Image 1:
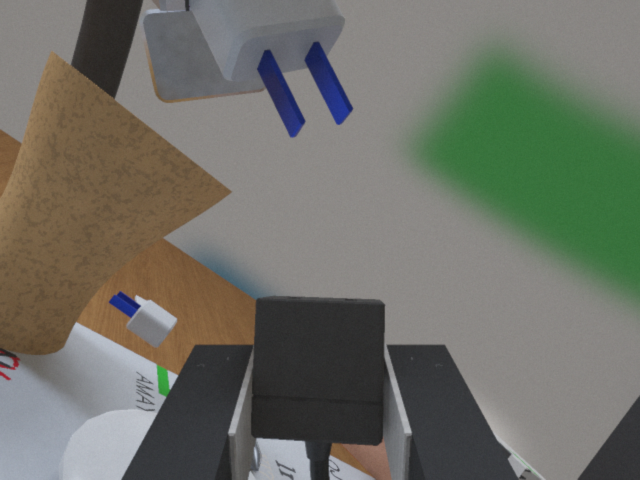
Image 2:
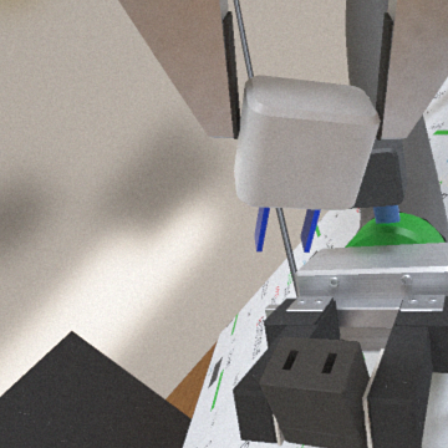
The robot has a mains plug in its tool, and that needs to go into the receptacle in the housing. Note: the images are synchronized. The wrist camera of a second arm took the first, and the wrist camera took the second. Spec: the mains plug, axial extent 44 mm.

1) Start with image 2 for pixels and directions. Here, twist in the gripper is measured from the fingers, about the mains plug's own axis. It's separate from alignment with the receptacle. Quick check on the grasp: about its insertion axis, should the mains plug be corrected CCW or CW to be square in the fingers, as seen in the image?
CW
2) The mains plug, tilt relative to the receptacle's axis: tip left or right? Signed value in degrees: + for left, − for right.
+23
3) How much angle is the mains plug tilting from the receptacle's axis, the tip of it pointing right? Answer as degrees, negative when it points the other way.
-23
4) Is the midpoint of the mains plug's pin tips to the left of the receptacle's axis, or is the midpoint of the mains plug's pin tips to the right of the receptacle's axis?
right
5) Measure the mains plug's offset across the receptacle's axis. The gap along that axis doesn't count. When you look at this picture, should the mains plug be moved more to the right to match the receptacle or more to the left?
left
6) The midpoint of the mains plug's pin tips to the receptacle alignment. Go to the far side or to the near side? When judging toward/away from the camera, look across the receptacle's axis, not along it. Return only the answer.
near side
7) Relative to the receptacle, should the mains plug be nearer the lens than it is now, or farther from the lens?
Nearer
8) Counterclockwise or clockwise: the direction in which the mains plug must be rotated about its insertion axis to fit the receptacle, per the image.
clockwise
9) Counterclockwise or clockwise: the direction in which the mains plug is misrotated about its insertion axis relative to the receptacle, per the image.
counterclockwise
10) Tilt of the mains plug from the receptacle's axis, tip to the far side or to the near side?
far side
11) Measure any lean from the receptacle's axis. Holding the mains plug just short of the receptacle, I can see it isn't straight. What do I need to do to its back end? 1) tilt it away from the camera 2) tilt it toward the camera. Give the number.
1
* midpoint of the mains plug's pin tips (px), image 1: [322, 124]
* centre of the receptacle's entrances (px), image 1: [322, 298]
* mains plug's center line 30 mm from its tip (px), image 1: [265, 11]
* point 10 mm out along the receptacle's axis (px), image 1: [324, 254]
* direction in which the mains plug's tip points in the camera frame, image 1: [0.43, 0.89, -0.11]
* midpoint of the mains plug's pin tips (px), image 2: [281, 245]
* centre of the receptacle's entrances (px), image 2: [309, 361]
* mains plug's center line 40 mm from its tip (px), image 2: [310, 110]
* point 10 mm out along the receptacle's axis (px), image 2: [300, 337]
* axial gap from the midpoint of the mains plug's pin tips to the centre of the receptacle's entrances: 0.0385 m
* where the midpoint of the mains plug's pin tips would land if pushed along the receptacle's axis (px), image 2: [317, 348]
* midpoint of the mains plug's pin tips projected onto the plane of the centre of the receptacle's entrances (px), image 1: [317, 299]
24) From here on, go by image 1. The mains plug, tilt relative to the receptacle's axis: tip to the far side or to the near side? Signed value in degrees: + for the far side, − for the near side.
-2
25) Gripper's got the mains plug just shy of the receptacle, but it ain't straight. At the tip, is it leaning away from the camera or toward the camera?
Toward
